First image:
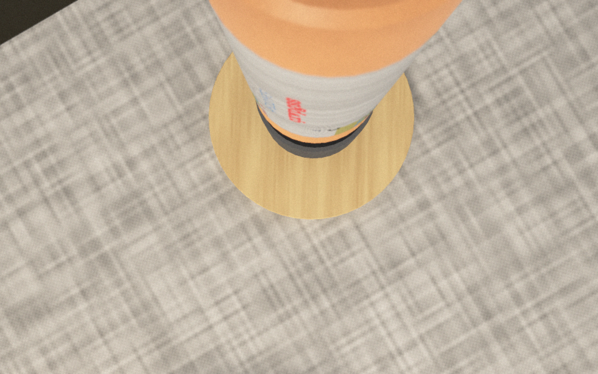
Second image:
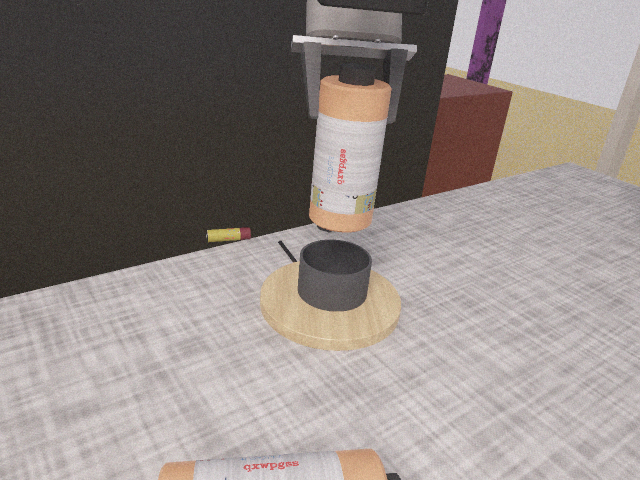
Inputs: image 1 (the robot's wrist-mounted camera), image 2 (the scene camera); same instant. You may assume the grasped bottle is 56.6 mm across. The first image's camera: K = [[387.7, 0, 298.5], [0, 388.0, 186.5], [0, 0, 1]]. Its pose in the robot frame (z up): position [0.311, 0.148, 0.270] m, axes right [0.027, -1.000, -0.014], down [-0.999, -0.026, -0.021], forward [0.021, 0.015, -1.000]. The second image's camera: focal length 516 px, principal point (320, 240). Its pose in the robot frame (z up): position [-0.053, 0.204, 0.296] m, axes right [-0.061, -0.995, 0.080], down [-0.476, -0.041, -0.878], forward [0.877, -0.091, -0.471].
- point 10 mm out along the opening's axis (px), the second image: (337, 247)
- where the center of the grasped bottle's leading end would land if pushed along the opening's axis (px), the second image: (335, 260)
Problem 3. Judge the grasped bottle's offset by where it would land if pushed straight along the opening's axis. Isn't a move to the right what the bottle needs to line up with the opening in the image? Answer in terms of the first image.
Yes
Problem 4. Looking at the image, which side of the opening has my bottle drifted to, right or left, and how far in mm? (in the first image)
Left, 1 mm
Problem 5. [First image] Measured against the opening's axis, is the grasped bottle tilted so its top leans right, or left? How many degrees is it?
0 degrees
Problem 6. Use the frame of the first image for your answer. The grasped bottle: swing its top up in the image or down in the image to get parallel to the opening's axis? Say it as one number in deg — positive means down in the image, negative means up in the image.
0
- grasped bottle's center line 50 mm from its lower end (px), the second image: (346, 166)
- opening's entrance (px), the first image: (315, 91)
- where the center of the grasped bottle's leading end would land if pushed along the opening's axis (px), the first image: (313, 104)
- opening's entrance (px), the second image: (336, 256)
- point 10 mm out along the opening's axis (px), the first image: (316, 86)
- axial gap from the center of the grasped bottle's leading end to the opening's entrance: 43 mm
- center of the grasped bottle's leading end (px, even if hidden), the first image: (315, 81)
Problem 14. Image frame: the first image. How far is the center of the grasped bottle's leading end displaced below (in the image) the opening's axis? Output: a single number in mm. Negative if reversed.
+7
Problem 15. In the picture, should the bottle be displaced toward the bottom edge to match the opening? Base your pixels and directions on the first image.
No
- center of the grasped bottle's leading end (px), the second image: (340, 219)
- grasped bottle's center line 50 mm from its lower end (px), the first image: (321, 35)
